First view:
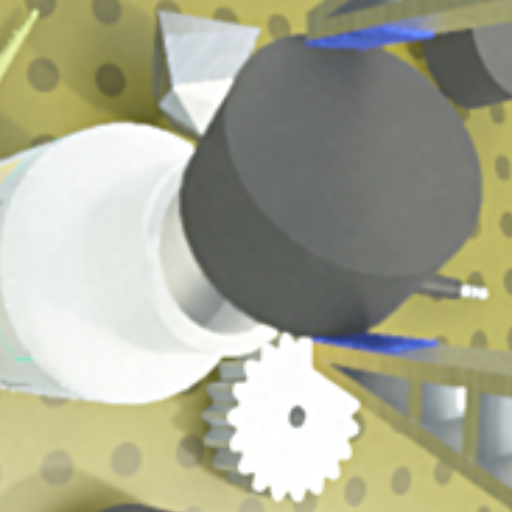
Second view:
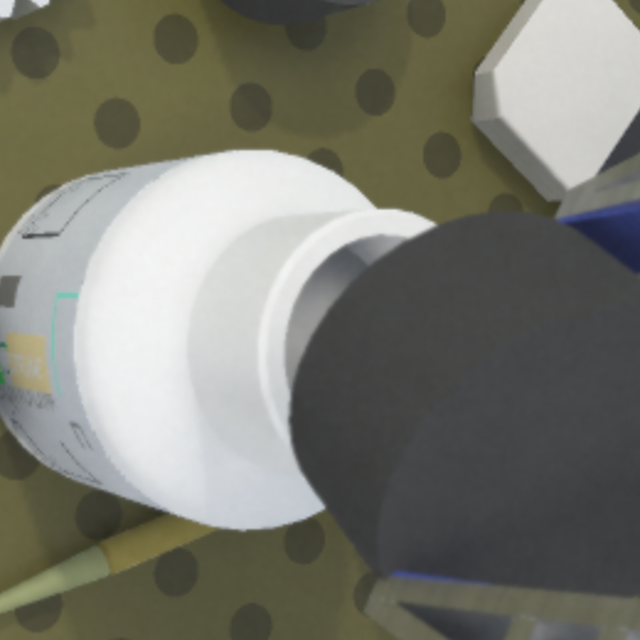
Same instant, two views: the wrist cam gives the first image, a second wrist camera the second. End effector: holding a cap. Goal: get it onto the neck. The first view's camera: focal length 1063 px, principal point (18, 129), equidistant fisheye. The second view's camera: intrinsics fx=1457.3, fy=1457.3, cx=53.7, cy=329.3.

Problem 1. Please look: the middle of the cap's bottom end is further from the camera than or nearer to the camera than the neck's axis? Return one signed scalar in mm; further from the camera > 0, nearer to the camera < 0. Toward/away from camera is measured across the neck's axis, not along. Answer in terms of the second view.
-2.6
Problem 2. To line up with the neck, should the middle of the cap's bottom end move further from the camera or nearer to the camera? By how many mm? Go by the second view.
2.6 mm further
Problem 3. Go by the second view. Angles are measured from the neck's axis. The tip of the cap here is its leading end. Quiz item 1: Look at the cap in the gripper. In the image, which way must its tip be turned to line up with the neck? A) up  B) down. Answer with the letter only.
B
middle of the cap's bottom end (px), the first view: (301, 221)
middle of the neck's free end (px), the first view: (230, 250)
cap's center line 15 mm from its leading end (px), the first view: (339, 172)
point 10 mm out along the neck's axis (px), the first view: (266, 246)
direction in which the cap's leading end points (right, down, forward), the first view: [-0.17, 0.56, 0.81]
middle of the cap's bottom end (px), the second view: (457, 376)
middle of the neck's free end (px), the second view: (385, 351)
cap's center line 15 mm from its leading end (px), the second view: (528, 449)
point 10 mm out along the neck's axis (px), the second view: (434, 355)
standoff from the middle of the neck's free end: 18.0 mm
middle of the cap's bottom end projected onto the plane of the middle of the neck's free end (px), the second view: (366, 367)
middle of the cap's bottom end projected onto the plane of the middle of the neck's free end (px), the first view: (234, 231)
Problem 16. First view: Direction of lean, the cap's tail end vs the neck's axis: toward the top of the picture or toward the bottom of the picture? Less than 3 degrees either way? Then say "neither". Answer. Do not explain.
up
